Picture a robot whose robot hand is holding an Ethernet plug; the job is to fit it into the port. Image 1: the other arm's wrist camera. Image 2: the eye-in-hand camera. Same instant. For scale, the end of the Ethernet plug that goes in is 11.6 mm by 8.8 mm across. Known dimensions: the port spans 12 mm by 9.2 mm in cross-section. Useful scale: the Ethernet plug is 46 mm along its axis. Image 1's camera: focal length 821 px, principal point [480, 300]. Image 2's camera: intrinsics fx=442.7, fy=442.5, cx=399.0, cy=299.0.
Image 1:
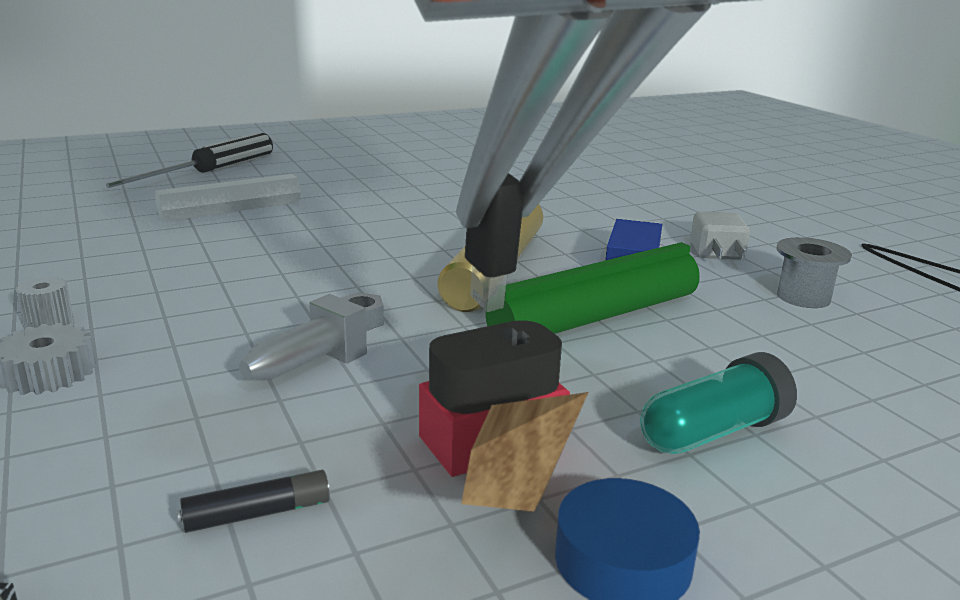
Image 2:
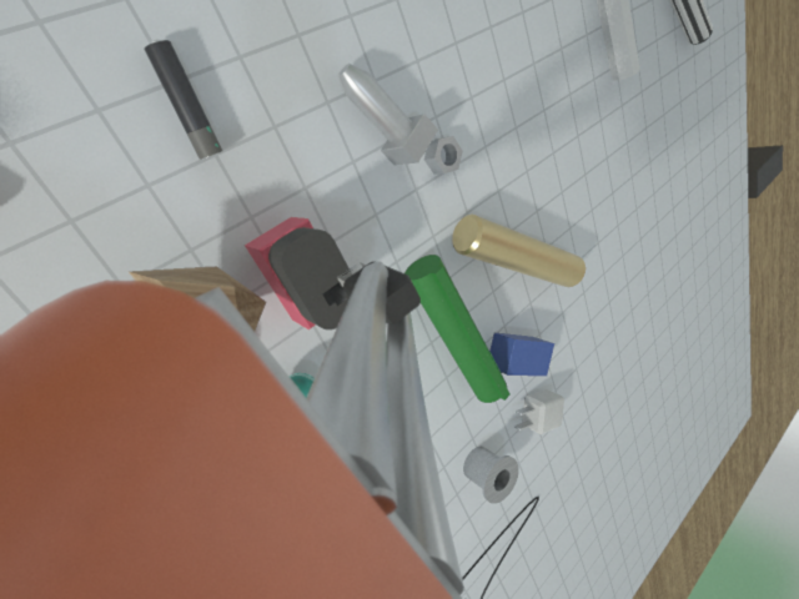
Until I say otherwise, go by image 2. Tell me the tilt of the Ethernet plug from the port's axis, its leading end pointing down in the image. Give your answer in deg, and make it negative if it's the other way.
-5
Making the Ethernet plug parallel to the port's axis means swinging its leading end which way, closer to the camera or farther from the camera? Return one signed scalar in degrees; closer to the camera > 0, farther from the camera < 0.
6
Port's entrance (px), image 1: [512, 336]
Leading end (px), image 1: [486, 302]
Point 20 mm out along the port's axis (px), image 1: [515, 284]
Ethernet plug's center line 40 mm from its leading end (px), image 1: [496, 195]
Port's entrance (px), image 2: [336, 292]
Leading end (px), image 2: [351, 275]
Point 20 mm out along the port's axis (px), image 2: [358, 301]
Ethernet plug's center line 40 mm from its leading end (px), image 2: [393, 298]
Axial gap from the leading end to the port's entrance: 12.4 mm
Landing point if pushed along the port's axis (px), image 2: [338, 271]
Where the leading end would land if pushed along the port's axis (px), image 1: [485, 334]
